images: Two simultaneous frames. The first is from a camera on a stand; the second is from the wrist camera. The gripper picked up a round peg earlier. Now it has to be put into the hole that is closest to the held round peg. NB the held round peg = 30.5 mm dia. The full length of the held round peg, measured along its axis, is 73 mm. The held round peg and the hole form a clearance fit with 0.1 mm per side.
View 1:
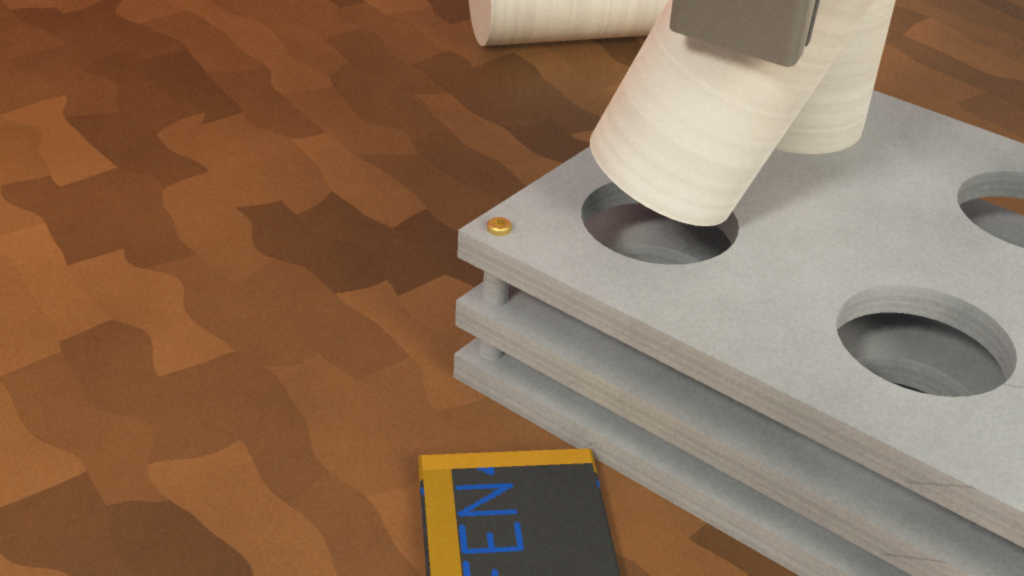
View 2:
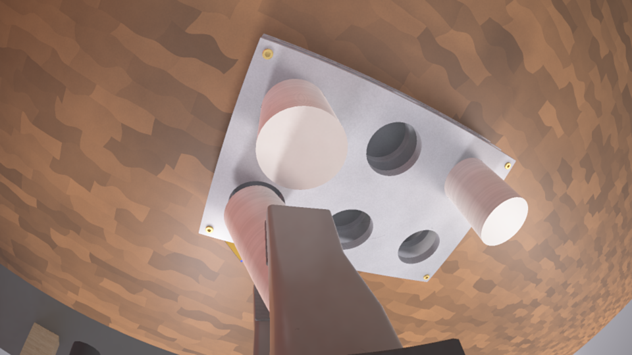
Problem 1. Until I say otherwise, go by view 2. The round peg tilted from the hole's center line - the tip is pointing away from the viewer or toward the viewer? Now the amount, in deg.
away, 10°

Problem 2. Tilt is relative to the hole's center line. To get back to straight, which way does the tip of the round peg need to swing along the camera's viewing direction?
Toward the camera

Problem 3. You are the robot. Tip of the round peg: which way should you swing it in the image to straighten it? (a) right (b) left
a

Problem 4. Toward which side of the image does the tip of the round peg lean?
Left

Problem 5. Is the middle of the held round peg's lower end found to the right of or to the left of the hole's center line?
left

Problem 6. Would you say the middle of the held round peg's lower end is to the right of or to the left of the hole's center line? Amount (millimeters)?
left, 1.5 mm

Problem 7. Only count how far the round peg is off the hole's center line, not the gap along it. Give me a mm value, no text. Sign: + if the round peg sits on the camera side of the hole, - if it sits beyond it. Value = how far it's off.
1.5

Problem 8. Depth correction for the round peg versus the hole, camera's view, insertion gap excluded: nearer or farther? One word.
farther
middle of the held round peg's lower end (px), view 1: [660, 173]
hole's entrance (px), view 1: [659, 218]
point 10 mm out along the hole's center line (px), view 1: [666, 174]
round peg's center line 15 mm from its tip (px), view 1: [700, 110]
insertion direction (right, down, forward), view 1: [-0.05, 0.80, 0.60]
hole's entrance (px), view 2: [256, 206]
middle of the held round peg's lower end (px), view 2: [253, 213]
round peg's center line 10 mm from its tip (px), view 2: [259, 223]
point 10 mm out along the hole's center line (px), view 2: [255, 217]
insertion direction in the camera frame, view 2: [-0.12, -0.50, 0.86]
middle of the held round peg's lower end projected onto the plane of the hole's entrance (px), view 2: [254, 203]
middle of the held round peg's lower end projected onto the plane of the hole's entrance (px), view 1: [655, 212]

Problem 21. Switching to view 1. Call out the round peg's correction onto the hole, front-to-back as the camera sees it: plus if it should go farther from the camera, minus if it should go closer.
-1.8 mm

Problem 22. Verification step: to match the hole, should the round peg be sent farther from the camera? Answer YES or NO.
NO
